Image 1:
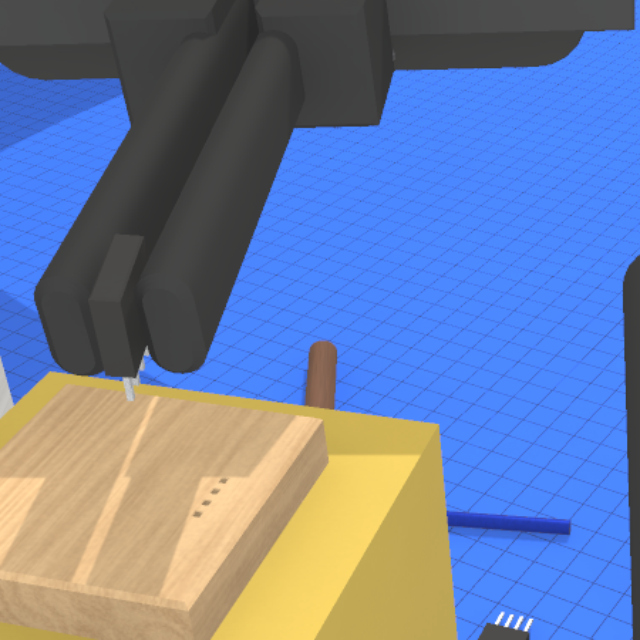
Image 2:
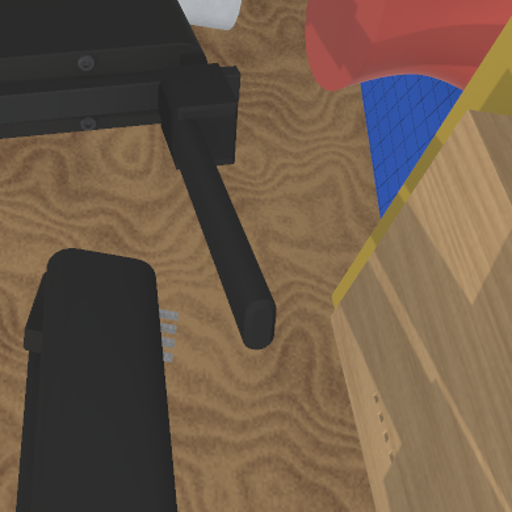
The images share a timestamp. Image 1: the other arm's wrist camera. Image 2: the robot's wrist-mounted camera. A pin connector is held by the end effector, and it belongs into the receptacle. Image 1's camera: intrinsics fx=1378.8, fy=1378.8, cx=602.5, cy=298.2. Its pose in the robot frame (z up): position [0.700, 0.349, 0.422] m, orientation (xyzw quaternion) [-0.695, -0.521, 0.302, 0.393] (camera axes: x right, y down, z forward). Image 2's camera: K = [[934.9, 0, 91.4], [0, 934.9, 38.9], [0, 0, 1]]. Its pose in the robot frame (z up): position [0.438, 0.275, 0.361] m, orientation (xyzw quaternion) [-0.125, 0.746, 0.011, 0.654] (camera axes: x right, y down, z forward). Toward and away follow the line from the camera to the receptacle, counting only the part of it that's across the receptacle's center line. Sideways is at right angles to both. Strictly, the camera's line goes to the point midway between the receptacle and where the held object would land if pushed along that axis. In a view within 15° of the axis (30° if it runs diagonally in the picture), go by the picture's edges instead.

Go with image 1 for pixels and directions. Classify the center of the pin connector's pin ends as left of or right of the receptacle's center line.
left

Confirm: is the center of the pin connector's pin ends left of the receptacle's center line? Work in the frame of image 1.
yes

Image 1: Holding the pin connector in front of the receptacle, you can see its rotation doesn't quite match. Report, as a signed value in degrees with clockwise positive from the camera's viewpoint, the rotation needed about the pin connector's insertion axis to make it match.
+14 degrees

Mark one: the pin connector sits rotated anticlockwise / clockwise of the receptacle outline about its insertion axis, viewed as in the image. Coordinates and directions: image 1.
anticlockwise

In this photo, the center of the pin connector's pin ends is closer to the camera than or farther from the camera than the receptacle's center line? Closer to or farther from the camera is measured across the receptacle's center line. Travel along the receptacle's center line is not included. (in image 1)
closer

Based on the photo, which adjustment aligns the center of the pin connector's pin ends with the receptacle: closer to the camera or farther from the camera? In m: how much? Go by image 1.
0.0075 m farther

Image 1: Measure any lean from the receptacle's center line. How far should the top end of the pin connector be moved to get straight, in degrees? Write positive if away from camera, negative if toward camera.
+15°

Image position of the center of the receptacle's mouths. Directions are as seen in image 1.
(210, 496)

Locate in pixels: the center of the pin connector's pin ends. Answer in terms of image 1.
(139, 375)

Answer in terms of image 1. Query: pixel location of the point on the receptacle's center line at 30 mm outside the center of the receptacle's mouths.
(174, 313)

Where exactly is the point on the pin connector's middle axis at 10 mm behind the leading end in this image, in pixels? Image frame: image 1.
(127, 319)

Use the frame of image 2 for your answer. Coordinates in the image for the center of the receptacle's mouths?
(382, 426)

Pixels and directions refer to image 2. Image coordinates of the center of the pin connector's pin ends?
(175, 336)

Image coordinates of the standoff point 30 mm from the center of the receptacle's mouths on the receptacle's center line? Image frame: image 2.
(151, 405)

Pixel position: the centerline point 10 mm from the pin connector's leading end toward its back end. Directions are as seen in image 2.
(99, 322)

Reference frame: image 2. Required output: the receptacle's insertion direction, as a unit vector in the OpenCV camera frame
[0.98, 0.15, 0.14]

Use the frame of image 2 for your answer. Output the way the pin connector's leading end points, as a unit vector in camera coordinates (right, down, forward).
[0.98, 0.16, -0.11]

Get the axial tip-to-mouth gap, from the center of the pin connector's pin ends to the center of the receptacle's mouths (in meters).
0.0264

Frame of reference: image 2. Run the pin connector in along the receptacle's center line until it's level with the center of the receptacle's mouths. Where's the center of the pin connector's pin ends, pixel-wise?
(366, 356)

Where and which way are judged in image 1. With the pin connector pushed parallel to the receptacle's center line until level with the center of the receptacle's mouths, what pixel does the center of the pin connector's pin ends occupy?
(174, 539)

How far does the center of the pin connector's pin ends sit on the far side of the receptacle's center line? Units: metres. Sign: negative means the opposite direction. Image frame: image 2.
0.0044

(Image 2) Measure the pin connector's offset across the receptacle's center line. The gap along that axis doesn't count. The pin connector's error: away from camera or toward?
Away from the camera.
